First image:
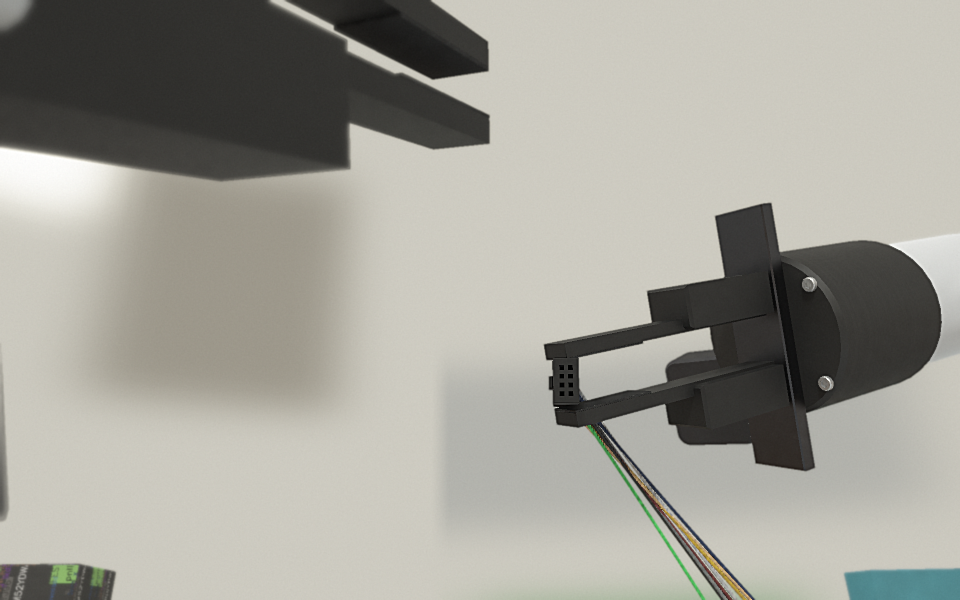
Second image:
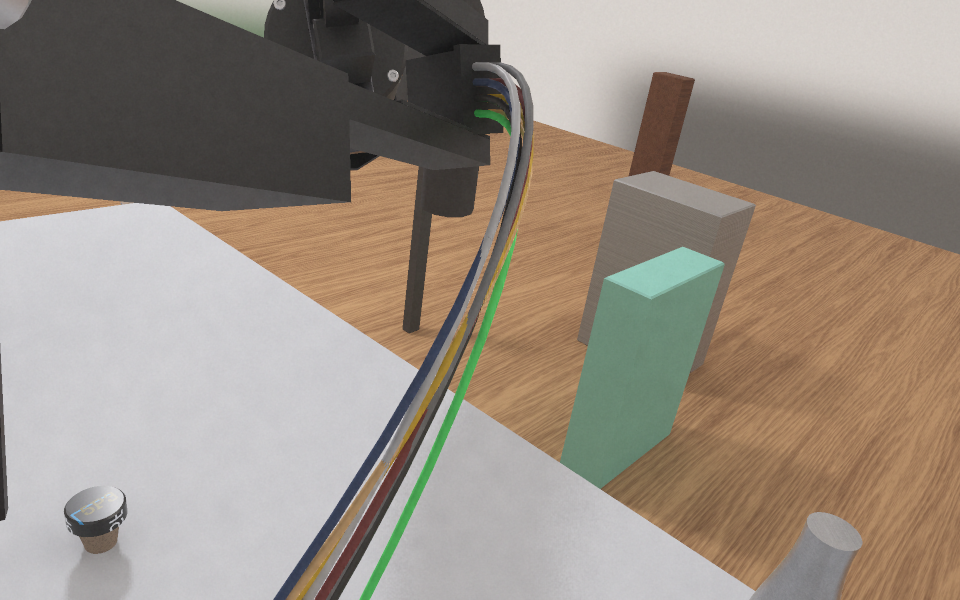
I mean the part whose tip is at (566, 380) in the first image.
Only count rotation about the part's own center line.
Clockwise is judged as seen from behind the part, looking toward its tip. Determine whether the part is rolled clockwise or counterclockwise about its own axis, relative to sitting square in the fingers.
Counterclockwise

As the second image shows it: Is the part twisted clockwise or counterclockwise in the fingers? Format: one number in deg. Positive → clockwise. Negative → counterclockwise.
-9

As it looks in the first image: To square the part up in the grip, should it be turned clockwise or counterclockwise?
Counterclockwise
